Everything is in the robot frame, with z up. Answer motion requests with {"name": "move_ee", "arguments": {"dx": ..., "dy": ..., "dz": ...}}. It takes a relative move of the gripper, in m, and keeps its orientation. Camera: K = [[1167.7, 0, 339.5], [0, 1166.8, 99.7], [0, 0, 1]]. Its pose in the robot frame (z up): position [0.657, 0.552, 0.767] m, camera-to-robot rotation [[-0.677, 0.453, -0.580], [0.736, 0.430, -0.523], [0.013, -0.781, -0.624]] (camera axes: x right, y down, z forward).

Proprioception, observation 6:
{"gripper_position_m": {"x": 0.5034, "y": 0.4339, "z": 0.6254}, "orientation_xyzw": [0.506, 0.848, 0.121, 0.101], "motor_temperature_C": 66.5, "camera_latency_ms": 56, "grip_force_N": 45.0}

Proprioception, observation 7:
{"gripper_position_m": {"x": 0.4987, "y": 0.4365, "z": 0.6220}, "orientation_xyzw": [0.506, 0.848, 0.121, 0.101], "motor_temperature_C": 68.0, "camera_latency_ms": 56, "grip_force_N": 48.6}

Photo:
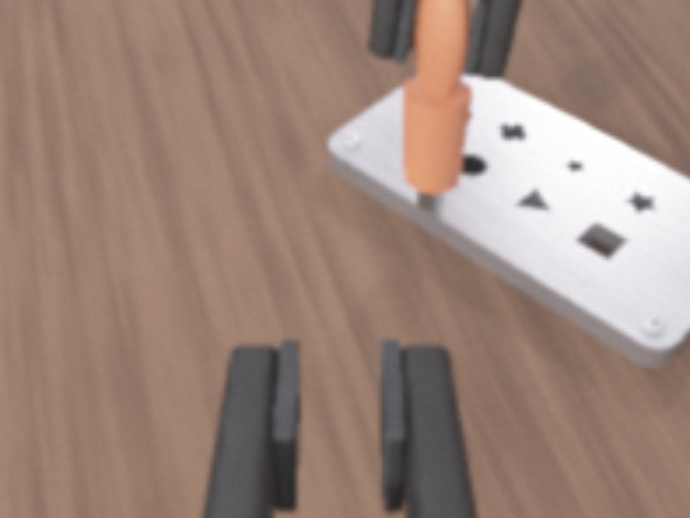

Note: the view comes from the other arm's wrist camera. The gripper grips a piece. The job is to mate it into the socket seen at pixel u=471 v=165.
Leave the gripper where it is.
{"name": "move_ee", "arguments": {"dx": 0.0000, "dy": 0.0000, "dz": 0.0000}}
